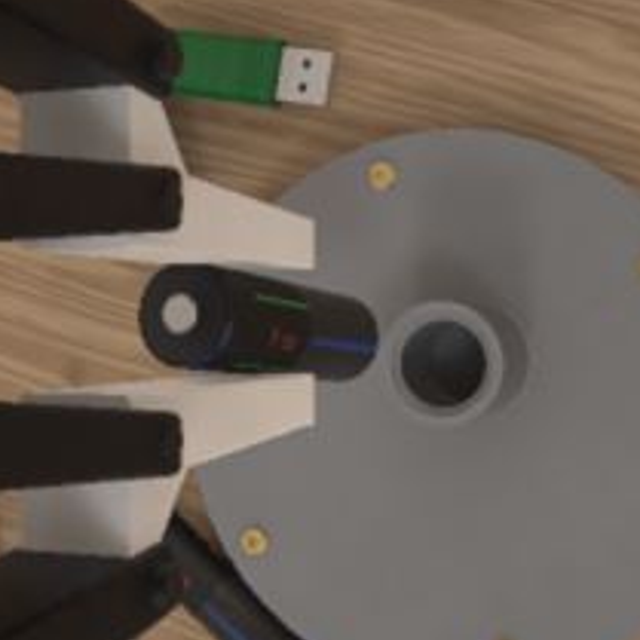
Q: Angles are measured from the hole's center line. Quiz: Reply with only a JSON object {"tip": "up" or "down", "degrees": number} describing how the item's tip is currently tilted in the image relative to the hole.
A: {"tip": "down", "degrees": 4}
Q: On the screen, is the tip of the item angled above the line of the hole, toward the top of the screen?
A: No
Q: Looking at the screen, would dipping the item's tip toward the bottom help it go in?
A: No
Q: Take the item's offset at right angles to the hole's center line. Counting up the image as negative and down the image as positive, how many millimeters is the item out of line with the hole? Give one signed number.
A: -5 mm
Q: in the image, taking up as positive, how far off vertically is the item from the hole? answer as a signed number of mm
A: +5 mm
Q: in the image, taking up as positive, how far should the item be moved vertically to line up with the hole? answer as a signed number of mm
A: -5 mm
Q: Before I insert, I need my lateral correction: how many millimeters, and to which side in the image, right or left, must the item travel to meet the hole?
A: 7 mm, right
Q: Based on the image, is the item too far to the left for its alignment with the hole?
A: Yes
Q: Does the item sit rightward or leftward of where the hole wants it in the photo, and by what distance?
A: Leftward, 7 mm
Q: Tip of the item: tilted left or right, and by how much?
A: Right by 5°
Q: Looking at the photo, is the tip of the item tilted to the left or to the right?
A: To the right.
